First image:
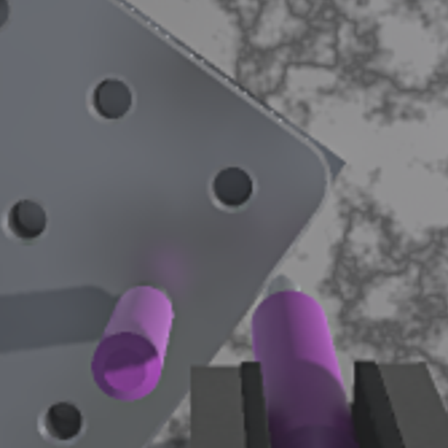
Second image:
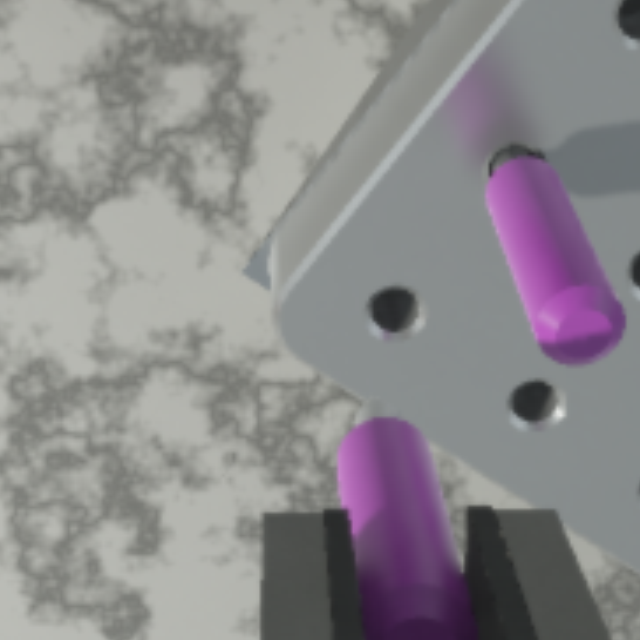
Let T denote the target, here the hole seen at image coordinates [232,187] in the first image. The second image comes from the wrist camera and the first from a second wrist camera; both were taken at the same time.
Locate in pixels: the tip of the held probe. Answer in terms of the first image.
(279, 275)
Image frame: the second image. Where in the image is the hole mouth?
(395, 313)
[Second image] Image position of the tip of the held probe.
(373, 398)
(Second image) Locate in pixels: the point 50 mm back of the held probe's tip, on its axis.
(408, 593)
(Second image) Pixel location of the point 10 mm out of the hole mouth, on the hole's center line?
(402, 346)
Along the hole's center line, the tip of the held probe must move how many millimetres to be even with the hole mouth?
40.3 mm
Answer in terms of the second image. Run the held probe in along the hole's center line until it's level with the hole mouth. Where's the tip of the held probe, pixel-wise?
(351, 255)
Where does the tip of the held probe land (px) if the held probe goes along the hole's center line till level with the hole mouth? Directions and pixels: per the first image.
(269, 239)
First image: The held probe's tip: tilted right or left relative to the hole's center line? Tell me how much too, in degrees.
Left, 1°
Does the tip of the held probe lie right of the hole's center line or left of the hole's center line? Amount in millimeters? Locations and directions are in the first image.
Right, 6.8 mm
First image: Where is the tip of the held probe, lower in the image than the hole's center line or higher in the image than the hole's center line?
Lower
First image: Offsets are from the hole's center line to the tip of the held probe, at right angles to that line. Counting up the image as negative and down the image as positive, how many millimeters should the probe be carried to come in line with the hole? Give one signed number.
-9.5 mm
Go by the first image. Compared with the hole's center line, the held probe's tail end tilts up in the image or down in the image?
Down
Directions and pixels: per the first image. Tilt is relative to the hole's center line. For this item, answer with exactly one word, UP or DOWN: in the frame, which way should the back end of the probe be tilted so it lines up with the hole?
UP
